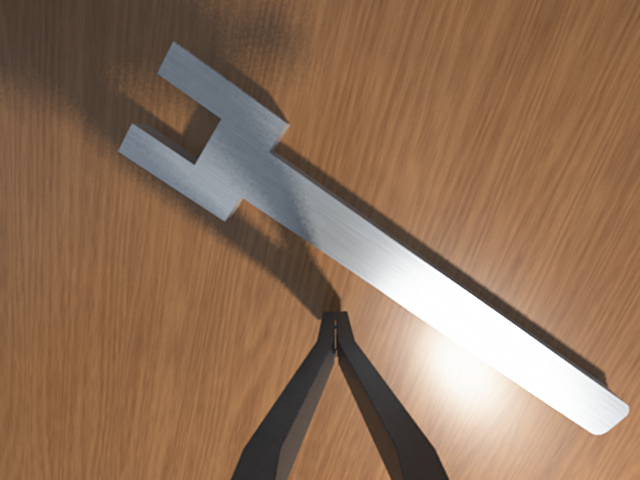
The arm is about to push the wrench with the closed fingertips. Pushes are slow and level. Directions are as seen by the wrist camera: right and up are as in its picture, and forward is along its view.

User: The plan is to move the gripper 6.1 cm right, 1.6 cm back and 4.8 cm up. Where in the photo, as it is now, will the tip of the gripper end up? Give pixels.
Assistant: (480, 218)

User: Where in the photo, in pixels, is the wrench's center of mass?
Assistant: (385, 261)

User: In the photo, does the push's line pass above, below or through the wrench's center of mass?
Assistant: Below it

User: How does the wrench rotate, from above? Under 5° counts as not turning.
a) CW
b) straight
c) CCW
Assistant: c
